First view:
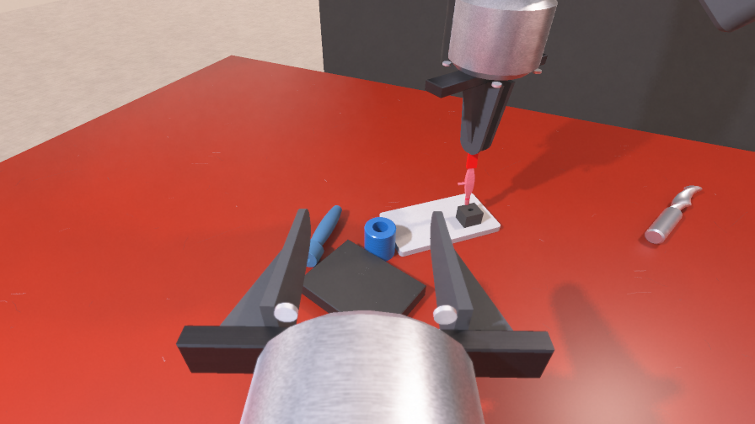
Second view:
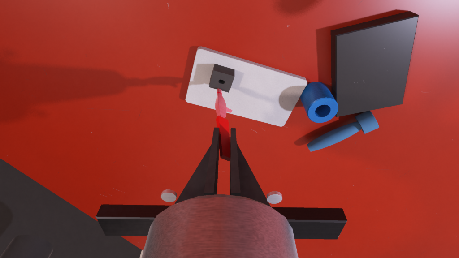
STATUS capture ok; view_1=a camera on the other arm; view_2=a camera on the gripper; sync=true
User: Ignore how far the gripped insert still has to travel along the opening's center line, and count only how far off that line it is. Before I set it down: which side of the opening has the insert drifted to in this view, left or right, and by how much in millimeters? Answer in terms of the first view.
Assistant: Left, 4 millimeters
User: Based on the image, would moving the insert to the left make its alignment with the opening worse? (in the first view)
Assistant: Yes
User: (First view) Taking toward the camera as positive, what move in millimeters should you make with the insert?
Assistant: 5 mm
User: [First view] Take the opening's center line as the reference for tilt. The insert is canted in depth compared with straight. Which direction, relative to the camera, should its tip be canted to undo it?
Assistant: Toward the camera
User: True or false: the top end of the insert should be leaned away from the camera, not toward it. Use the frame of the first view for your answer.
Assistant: True
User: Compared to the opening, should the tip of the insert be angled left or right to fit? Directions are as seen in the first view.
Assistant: Left.
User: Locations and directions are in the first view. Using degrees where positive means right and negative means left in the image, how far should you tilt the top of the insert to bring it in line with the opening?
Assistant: 3.9°
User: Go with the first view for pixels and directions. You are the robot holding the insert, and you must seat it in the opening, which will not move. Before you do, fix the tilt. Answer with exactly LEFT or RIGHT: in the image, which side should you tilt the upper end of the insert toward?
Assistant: RIGHT
